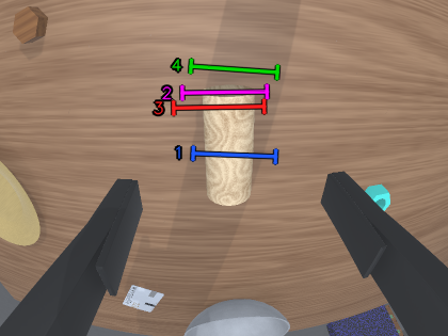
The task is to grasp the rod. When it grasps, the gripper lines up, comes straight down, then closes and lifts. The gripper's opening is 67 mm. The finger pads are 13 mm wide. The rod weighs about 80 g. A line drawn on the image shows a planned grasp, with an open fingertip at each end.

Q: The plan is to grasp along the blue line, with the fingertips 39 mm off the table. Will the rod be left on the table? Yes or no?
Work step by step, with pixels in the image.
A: Open fingertips: (193, 153) and (275, 156)
Way in: clear.
The fingers overlap it by 2 mm from their tips.
They meet a corner or a slope.
That's too steep for friction to hold.
Answer: Yes
